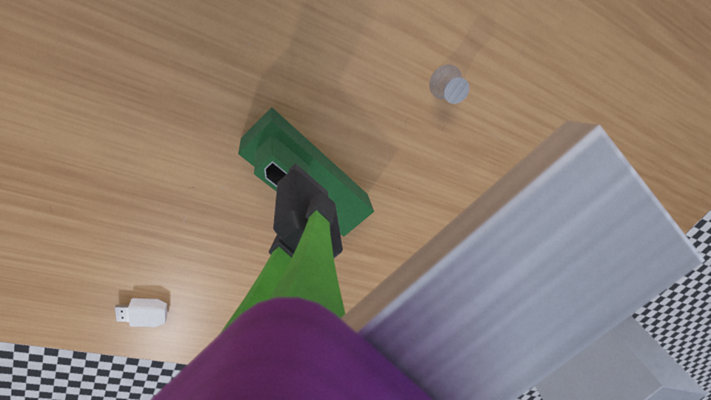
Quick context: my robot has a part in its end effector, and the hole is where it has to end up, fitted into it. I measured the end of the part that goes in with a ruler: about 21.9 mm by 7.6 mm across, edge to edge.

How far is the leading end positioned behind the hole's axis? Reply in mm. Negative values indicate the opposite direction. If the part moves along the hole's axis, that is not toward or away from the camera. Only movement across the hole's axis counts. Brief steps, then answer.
Leading end at [306, 182], hole at [284, 181]
Gap along the axis ≈ 2.7 mm
Pushed straight in, it lands at [306, 179]
Its miss has a component of 0.5 px toward the viewer
Scale that way ≈ 1.77 px/mm
Offset = 0.5 / 1.77 = 0.3 mm
So: -0.3
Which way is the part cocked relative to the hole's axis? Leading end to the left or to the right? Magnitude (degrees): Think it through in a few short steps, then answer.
Leading end at [306, 182]
20 mm back along its center line: [307, 202]
If it were straight, that would be at [309, 204]
The difference has a component of 2.1 px to the left
At about 2.25 px/mm, that's 2.1 / 2.25 = 0.9 mm
Its tail end leans asin(0.9 / 20) = 3° that way, so its leading end points to the right
So: right, 3 deg
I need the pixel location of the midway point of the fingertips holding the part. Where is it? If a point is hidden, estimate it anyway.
[306, 220]
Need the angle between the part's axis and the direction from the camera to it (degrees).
28 deg
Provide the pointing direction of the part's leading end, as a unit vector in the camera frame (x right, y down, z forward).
[-0.12, -0.51, 0.85]
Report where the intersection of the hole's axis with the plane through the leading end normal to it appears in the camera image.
[284, 184]
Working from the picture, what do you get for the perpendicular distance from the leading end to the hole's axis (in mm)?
10.8 mm
